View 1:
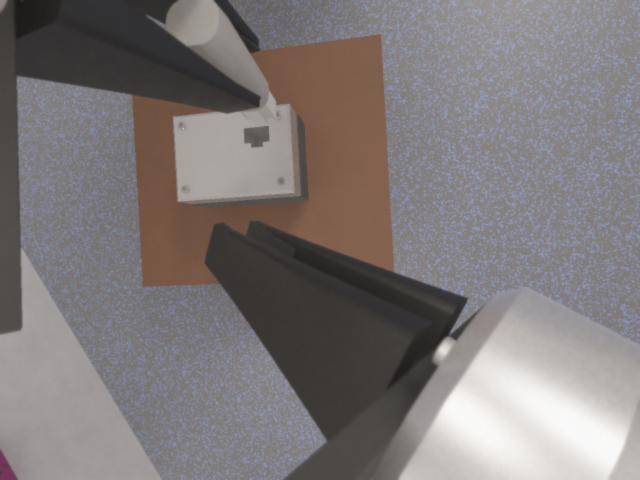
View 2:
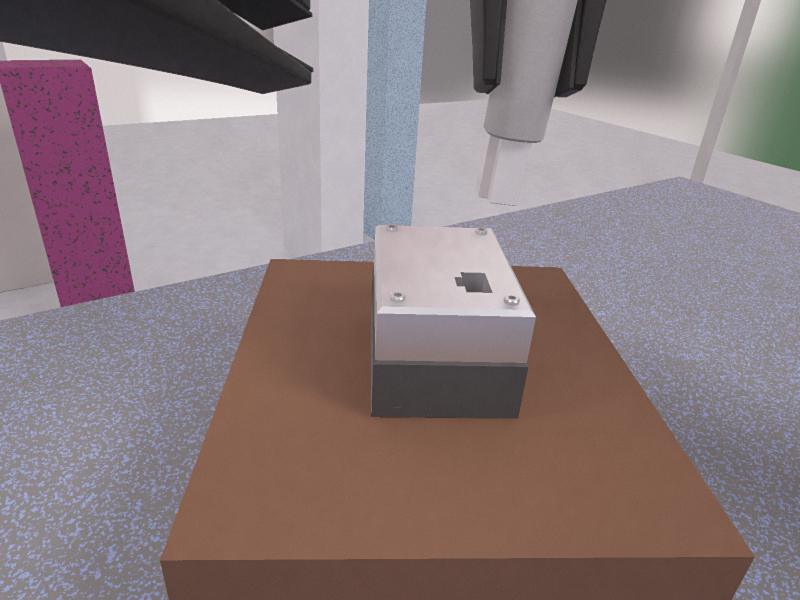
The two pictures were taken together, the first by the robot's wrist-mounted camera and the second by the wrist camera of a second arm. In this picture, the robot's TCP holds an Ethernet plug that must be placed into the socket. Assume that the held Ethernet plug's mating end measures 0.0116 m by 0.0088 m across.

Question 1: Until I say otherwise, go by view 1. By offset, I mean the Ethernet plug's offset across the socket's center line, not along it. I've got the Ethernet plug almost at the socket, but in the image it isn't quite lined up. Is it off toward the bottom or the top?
top
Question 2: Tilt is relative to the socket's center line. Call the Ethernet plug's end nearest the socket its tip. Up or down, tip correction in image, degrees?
Up 4°
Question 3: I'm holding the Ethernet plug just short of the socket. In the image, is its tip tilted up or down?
Down
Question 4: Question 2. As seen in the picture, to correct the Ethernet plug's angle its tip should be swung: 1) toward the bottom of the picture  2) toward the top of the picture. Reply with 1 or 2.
2
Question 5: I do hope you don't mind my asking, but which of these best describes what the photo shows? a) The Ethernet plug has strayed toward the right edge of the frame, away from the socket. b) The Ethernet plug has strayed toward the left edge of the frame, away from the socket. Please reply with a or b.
a
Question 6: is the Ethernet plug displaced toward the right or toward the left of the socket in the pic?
toward the right
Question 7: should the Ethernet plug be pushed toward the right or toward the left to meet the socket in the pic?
toward the left
